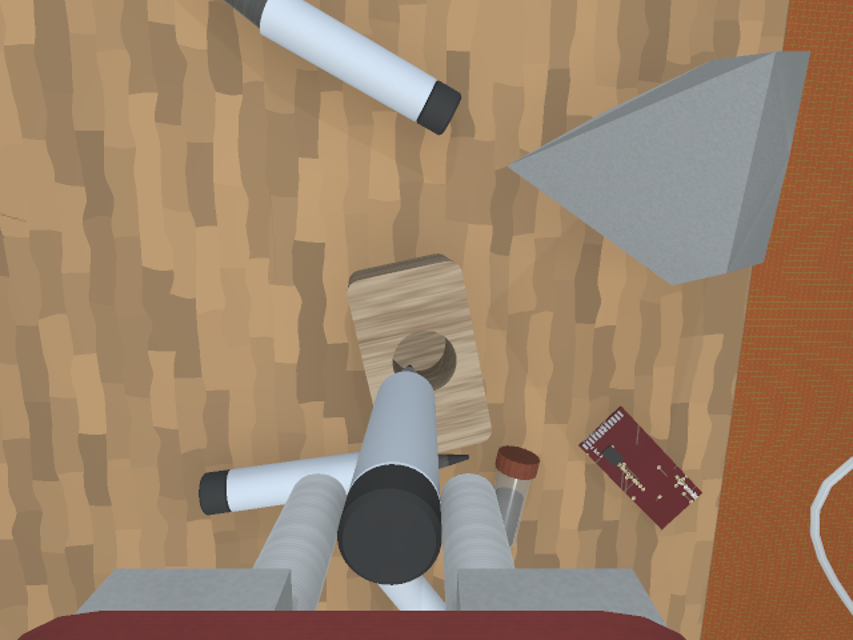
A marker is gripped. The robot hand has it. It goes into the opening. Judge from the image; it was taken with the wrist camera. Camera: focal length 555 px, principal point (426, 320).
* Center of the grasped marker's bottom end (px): (409, 367)
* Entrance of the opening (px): (424, 361)
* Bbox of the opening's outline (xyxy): [392, 330, 456, 392]
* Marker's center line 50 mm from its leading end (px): (404, 412)
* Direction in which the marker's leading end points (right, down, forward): [0.00, -0.17, 0.99]
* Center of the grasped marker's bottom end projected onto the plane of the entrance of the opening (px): (408, 362)
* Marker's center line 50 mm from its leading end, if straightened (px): (425, 418)
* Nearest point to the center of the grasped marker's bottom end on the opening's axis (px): (426, 366)
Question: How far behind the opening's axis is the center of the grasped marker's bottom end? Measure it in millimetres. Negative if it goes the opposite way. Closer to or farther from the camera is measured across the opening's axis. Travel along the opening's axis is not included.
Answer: -2
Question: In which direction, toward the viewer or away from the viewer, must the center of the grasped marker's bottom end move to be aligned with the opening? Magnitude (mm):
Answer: Away, 2 mm
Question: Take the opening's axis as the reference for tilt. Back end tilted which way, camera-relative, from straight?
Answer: Toward the camera.
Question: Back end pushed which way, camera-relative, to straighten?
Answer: Away from the camera.
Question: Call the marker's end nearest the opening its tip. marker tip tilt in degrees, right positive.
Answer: 6
